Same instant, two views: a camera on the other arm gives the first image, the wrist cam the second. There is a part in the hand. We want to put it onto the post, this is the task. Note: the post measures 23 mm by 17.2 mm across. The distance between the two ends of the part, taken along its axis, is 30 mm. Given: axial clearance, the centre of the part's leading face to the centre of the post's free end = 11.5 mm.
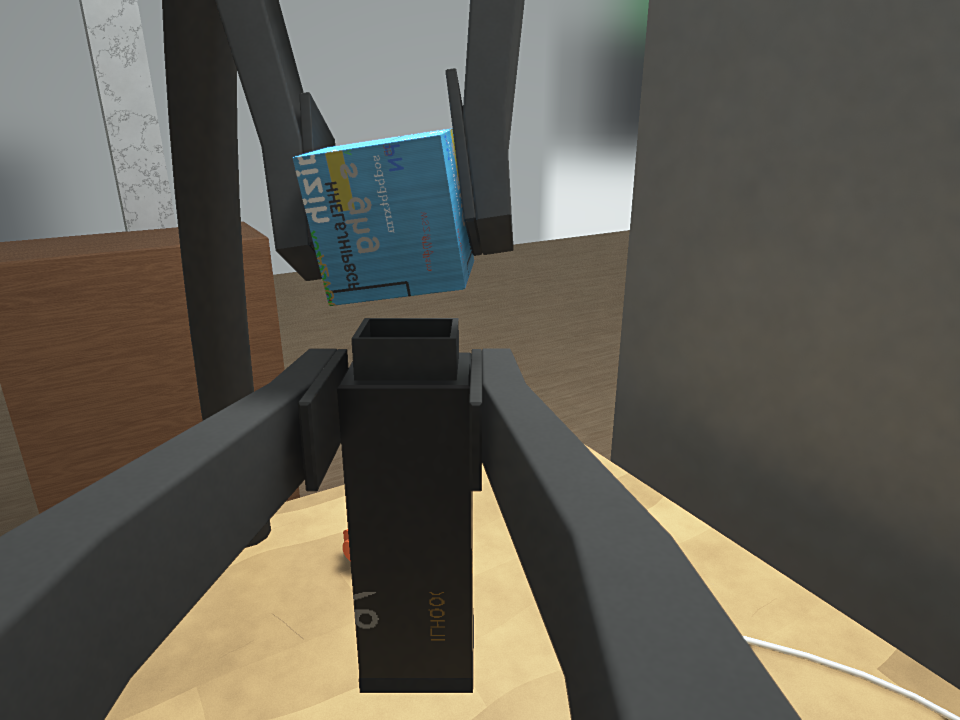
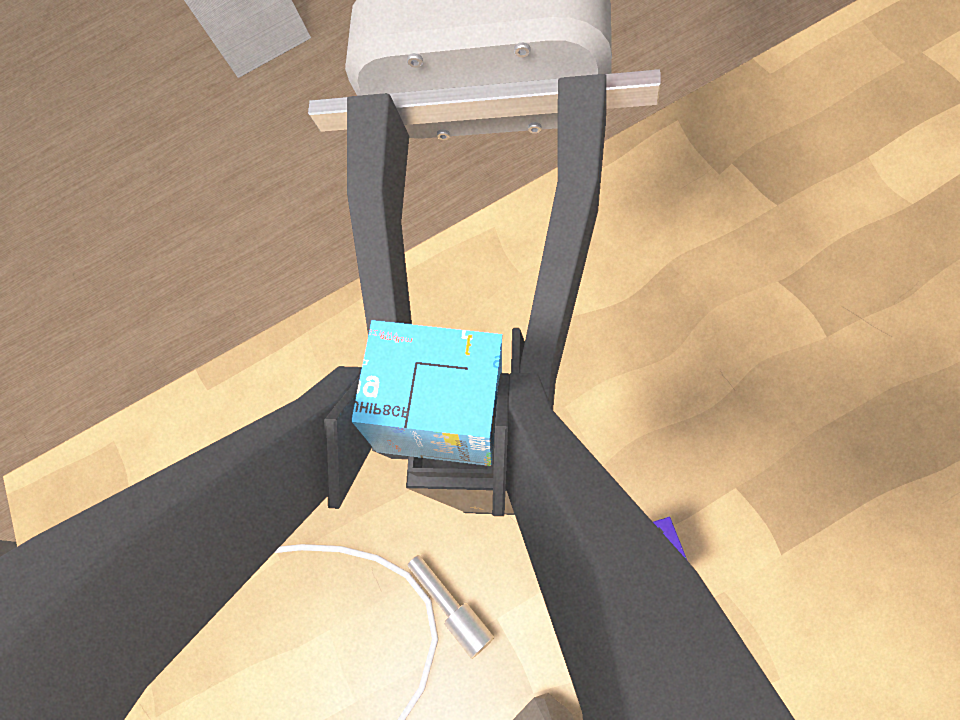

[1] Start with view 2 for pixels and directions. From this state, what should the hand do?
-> Swing the part's rear end 9° left and 2° down in the image, pivoting on its leading end. Roll it 4° counterclockwise, as seen from its rear end. Shift the part 4.3 mm down in the image. Then guide it straight on.

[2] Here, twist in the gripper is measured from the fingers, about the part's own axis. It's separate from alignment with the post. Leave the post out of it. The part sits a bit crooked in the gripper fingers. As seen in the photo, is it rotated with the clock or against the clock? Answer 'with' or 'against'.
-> with

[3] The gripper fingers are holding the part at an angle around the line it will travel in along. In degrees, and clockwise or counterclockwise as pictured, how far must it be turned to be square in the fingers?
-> 4 degrees, counterclockwise

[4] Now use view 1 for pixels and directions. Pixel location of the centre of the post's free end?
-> (407, 327)

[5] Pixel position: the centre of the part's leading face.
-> (406, 283)

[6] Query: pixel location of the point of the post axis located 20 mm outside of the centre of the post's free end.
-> (404, 240)

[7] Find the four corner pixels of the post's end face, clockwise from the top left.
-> (364, 317), (458, 317), (456, 338), (351, 338)

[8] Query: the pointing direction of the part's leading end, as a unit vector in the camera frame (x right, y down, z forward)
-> [0.15, 0.92, 0.37]

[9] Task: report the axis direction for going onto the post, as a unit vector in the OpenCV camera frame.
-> [0.00, 0.94, 0.33]

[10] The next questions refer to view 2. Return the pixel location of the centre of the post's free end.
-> (451, 440)

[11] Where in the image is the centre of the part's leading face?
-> (440, 414)

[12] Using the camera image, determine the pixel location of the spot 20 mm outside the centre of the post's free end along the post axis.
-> (433, 424)

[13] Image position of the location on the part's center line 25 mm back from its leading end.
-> (430, 384)

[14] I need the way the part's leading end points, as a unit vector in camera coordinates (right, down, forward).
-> [0.03, 0.35, 0.94]

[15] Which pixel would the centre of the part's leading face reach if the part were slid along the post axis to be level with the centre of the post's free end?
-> (450, 424)

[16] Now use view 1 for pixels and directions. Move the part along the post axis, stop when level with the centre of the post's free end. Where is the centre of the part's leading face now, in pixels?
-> (408, 333)
